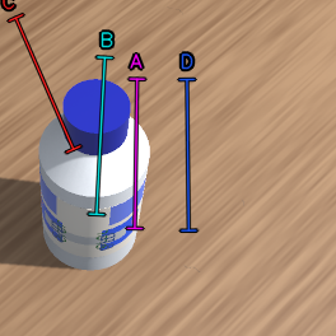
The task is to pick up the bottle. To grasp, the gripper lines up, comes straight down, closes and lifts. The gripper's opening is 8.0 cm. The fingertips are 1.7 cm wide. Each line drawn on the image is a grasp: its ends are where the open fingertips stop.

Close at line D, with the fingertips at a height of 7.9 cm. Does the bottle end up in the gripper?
No.
